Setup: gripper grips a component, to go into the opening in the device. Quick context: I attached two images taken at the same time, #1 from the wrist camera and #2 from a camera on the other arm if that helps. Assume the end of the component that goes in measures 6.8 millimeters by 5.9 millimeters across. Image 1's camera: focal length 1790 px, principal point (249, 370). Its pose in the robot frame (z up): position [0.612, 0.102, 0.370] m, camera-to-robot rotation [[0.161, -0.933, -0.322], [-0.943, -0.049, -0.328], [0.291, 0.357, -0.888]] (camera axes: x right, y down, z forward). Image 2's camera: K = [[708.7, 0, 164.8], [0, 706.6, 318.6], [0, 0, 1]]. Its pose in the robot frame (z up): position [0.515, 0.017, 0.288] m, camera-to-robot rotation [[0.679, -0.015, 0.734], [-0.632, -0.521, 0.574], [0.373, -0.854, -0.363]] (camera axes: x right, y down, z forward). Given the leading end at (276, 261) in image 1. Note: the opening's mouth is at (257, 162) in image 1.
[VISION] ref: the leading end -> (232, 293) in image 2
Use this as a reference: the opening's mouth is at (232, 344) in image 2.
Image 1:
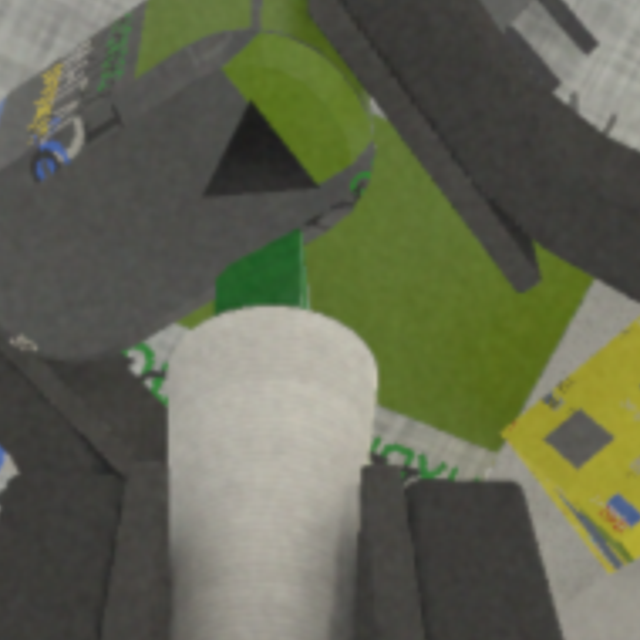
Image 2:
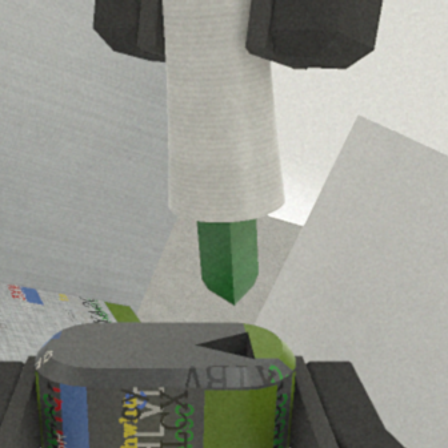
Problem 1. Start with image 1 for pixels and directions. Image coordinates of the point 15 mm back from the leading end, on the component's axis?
(270, 421)

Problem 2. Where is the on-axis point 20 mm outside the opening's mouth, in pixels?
(252, 320)

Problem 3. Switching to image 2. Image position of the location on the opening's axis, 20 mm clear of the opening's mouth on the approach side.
(238, 187)

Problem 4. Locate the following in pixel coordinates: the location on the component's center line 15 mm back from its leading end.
(224, 169)

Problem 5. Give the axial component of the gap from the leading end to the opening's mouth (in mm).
8.2

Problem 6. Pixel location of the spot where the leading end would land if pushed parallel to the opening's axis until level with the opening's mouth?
(229, 356)

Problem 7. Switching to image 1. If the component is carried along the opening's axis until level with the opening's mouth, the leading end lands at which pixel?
(277, 201)

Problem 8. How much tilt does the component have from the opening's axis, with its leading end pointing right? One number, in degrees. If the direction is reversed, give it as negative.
1

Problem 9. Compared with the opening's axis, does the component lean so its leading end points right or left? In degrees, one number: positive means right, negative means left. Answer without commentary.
1

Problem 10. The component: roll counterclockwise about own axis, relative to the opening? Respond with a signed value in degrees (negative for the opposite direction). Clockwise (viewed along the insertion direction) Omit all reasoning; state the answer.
-30

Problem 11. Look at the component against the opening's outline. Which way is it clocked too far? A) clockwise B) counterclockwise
A

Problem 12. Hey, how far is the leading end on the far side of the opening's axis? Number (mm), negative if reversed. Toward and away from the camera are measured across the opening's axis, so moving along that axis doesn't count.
3.0

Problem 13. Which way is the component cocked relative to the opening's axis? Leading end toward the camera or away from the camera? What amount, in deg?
8 degrees toward

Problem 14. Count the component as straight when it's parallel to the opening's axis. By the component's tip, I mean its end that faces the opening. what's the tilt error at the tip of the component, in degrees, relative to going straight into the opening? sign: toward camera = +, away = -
+8°
